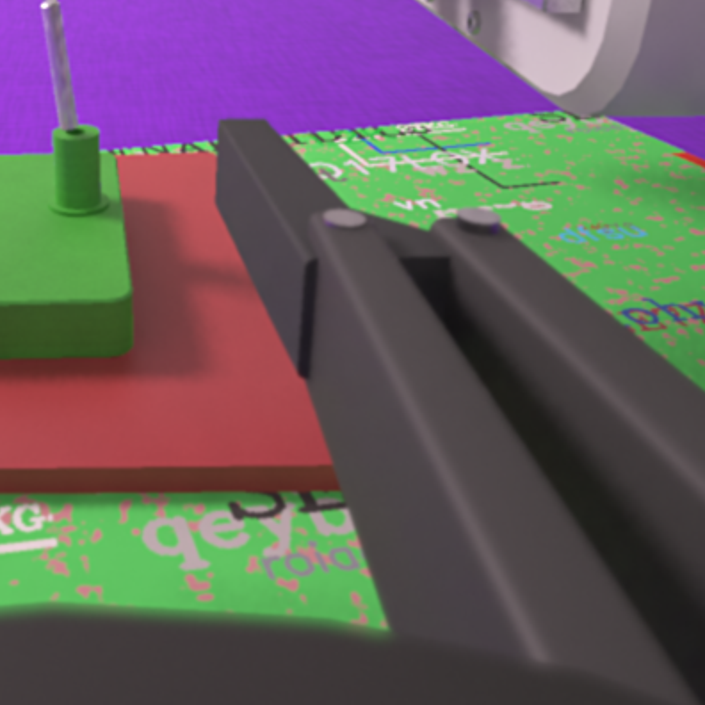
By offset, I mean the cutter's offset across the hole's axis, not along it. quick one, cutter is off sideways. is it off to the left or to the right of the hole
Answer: to the left
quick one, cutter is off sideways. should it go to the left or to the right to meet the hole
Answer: to the right
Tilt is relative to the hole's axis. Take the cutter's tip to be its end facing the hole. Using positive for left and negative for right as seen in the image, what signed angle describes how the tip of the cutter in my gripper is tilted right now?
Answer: -6°
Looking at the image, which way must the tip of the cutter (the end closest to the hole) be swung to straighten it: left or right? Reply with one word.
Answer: left
